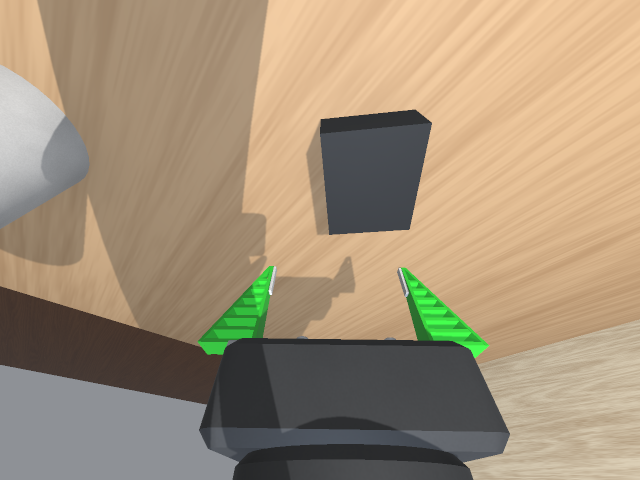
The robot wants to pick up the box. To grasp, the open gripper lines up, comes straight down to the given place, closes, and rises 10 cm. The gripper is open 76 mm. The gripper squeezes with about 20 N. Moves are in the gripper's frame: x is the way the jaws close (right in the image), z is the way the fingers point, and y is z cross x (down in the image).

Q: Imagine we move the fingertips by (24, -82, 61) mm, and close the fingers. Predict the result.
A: The fingers miss it, and close on air.

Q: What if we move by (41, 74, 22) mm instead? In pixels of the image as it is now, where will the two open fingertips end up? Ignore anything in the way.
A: (334, 304) and (418, 305)

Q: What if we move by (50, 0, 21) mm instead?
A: (352, 246) and (462, 247)

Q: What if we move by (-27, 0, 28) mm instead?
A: (245, 238) and (351, 239)

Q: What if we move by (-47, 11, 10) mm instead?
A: (212, 267) and (322, 268)
